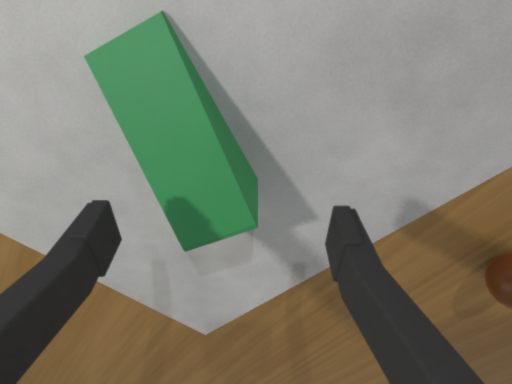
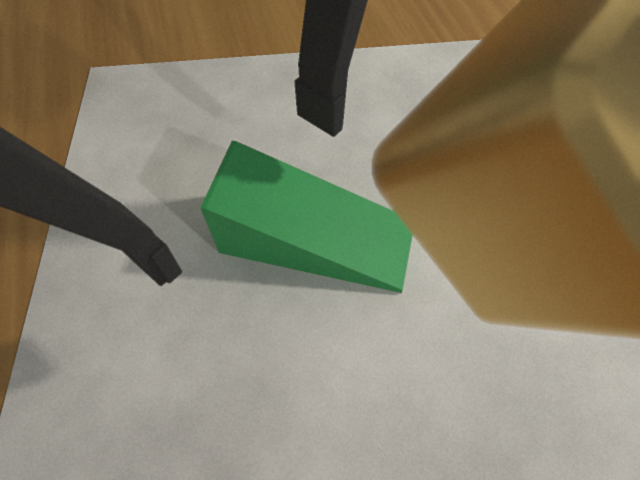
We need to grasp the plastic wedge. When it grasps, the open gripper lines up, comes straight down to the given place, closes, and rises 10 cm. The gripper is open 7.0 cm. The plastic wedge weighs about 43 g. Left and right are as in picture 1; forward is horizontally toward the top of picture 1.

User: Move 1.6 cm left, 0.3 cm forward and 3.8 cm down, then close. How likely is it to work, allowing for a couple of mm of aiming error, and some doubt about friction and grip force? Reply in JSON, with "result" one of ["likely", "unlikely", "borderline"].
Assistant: {"result": "likely"}
